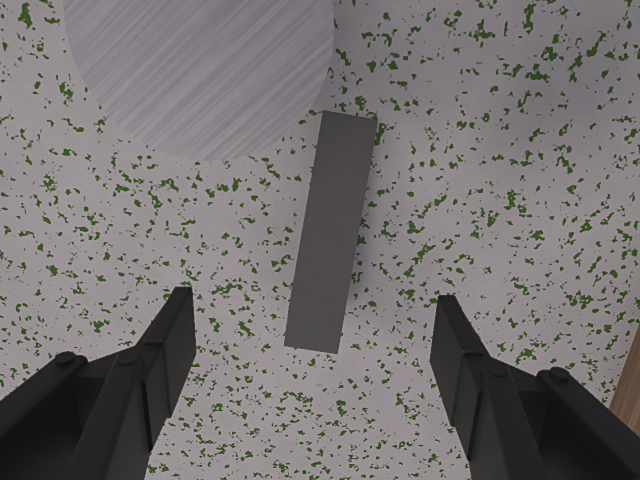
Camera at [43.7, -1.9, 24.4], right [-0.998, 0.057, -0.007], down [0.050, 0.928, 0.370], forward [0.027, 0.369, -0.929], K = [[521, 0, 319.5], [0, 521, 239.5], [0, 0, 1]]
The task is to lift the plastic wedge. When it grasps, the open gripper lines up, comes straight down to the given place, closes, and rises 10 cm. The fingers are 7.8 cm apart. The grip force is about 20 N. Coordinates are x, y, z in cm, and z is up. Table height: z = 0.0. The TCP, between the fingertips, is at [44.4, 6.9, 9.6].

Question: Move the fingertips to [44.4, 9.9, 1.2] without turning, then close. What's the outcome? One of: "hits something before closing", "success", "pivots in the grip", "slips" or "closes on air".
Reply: success

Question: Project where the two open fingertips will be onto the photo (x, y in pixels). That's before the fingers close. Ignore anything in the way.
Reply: [244, 285] and [400, 290]

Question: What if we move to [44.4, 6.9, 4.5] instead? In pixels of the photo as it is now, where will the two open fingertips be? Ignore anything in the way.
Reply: [223, 258] and [409, 264]

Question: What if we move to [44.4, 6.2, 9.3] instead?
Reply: [193, 297] and [431, 305]

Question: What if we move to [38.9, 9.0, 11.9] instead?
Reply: [373, 413] and [634, 421]
